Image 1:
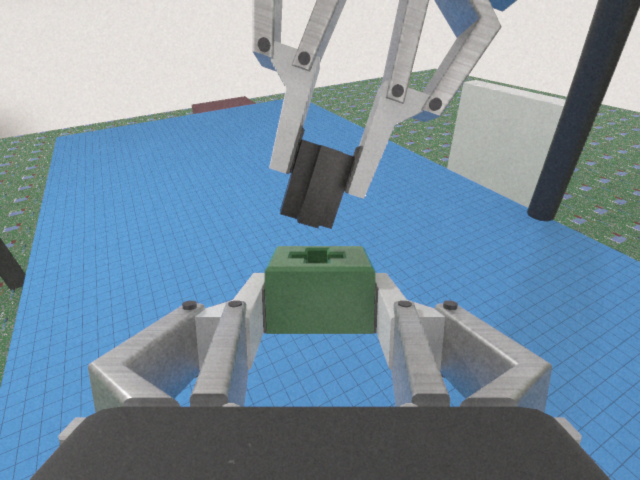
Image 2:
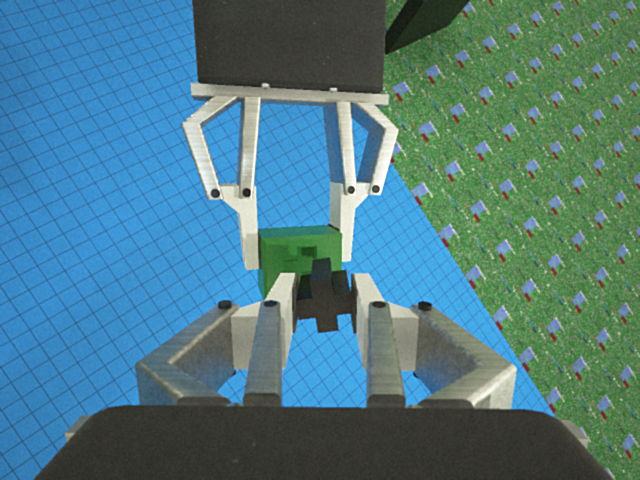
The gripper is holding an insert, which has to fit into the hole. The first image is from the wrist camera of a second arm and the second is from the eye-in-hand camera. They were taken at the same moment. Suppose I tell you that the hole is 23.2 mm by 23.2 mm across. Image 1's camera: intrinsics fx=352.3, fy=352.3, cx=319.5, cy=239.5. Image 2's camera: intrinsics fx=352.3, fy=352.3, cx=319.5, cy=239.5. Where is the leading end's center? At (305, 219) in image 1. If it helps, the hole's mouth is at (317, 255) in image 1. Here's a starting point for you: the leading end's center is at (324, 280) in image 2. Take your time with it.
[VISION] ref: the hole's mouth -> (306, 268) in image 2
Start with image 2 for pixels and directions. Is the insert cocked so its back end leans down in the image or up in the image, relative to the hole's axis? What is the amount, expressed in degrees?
0°
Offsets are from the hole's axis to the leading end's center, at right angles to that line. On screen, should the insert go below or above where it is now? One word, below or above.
above
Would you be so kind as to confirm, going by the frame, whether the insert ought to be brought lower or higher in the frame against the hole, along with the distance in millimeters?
Higher, 2.0 mm
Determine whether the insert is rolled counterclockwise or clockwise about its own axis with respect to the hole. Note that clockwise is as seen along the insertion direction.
counterclockwise
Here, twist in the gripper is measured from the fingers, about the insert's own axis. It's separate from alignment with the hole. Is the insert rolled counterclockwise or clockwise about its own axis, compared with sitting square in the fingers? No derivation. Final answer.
counterclockwise
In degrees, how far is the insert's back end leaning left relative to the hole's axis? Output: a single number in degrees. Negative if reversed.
18
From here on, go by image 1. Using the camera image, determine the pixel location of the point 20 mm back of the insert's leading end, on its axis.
(319, 175)
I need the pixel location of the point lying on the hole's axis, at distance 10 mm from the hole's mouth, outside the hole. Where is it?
(317, 232)
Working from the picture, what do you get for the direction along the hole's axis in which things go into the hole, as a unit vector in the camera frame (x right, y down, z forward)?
[0.00, 0.97, 0.23]
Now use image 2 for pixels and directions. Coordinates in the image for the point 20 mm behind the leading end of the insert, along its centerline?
(324, 296)
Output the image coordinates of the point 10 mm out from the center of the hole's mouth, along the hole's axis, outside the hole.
(311, 274)
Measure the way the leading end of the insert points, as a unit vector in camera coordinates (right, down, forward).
[0.01, -0.23, 0.97]
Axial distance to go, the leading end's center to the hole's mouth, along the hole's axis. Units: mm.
15.3 mm
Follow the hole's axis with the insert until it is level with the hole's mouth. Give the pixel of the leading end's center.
(316, 271)
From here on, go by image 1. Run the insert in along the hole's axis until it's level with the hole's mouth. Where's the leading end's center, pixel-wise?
(305, 253)
